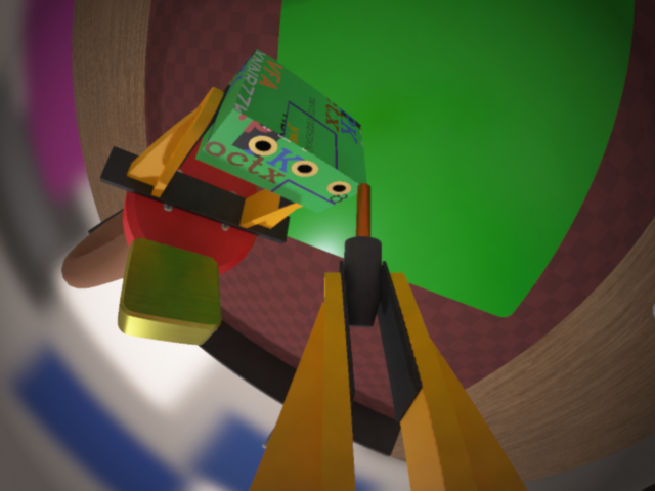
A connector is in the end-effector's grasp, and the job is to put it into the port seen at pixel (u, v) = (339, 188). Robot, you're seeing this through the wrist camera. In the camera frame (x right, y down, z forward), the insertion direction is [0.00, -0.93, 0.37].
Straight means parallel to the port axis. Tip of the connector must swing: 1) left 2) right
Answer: 1

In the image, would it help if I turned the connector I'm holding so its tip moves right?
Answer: No

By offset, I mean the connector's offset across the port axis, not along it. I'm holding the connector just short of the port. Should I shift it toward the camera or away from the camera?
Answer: I should shift it away from the camera.
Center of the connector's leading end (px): (364, 185)
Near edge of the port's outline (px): (338, 184)
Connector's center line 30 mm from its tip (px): (361, 289)
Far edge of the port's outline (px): (339, 192)
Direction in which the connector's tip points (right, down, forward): [0.07, -0.93, 0.36]
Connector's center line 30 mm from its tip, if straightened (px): (370, 288)
